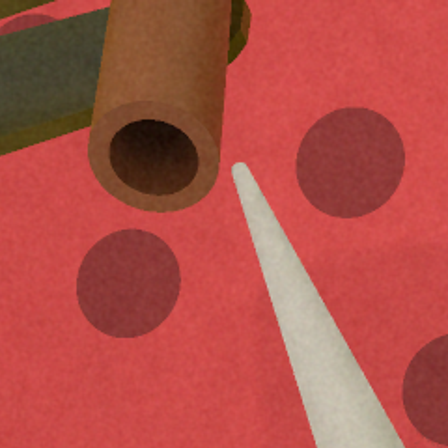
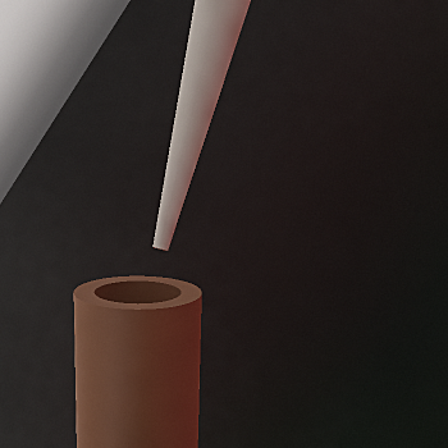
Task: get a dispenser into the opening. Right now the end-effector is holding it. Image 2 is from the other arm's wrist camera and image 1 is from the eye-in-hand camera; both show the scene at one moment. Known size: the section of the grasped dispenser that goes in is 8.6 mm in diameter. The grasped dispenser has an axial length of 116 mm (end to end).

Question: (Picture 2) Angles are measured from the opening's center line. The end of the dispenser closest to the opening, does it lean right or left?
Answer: It leans left.

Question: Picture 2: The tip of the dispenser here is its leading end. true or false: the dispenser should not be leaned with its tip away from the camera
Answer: false

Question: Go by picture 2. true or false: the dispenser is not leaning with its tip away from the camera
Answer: true

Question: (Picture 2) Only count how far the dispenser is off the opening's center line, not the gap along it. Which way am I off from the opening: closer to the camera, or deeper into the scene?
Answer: Deeper into the scene.

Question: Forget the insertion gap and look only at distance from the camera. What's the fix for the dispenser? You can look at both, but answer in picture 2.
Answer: Move it toward the camera.

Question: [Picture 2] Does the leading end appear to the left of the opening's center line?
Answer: no

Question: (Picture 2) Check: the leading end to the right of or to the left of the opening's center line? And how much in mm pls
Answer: right, 2.4 mm
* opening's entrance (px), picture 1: [153, 158]
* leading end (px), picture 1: [239, 168]
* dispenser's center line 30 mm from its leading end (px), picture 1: [330, 381]
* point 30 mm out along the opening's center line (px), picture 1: [132, 346]
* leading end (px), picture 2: [160, 248]
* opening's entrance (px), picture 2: [137, 291]
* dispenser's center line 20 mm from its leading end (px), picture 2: [205, 69]
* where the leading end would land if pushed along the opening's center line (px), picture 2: [160, 271]
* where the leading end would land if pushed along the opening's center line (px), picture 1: [240, 154]

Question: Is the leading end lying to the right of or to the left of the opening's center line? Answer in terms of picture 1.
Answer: right

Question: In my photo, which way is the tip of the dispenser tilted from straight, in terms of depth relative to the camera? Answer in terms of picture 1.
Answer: Toward the camera
